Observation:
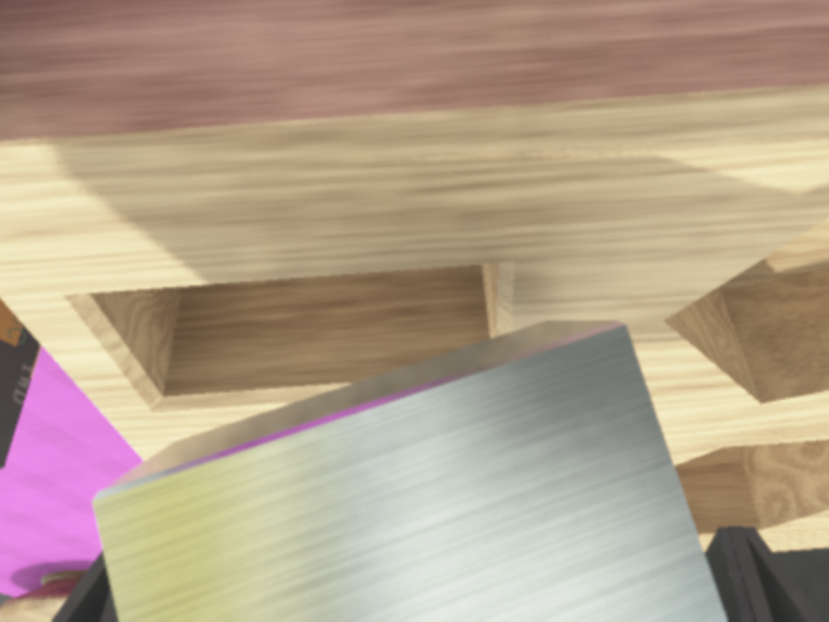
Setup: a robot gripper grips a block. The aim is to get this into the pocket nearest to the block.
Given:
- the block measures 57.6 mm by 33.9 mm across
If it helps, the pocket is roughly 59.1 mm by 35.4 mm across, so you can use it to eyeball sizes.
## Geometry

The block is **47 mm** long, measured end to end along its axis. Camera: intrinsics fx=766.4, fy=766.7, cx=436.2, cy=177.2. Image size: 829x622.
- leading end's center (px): [369, 388]
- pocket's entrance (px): [312, 346]
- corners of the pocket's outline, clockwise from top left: [82, 301], [500, 270], [495, 382], [160, 407]
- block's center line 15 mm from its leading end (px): [403, 508]
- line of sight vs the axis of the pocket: 61 degrees
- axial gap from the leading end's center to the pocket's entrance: 16.9 mm
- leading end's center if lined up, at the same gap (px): [307, 452]
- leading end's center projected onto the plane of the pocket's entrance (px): [368, 275]

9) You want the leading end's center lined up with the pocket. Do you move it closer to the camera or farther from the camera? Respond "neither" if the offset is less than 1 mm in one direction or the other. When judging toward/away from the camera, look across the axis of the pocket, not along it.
farther

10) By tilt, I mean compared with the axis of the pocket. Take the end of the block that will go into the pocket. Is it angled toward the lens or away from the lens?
Toward the lens

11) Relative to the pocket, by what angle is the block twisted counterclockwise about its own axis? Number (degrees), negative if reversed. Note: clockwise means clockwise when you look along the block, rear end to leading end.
-2

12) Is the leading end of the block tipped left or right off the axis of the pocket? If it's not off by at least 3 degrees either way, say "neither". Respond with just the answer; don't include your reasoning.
left

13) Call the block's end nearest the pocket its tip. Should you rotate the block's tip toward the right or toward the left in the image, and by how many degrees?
Toward the right, 17°
